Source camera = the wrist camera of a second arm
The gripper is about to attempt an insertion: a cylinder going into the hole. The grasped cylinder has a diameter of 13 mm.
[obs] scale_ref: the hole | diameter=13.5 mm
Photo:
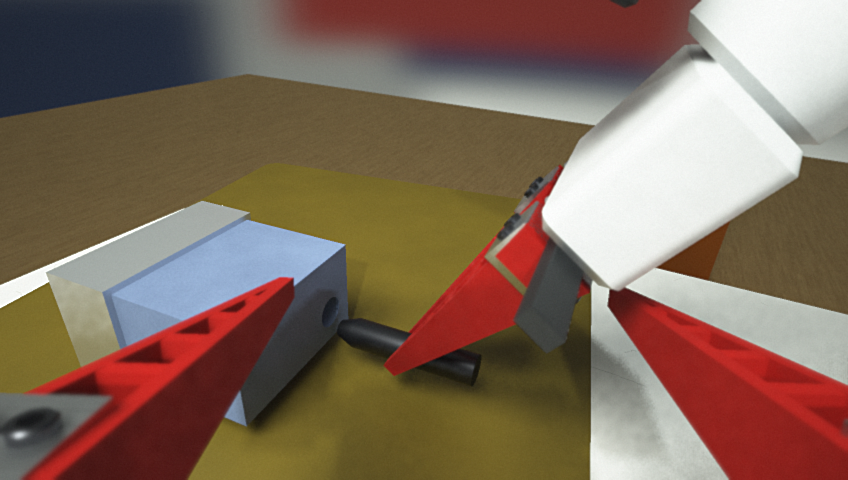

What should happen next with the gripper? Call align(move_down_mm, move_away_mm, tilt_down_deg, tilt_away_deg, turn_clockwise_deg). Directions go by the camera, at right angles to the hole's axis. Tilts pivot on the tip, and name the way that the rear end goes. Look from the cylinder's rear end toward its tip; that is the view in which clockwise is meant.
align(-5.0, -4.7, 0, 0, 0)

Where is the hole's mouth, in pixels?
(330, 312)

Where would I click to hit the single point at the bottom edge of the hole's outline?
(325, 327)

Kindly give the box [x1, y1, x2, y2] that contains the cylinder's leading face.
[336, 319, 345, 335]

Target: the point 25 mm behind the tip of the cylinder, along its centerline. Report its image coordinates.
(393, 344)

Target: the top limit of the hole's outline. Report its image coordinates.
(335, 297)

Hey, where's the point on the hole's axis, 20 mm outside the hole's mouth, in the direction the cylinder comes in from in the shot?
(371, 324)

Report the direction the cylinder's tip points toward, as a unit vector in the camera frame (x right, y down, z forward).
[-0.92, -0.22, 0.33]

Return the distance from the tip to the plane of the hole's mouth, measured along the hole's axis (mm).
5.0

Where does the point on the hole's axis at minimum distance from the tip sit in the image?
(340, 315)

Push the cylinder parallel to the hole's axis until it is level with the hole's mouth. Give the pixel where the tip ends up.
(331, 324)

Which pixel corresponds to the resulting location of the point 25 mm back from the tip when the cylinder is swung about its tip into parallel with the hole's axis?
(393, 344)
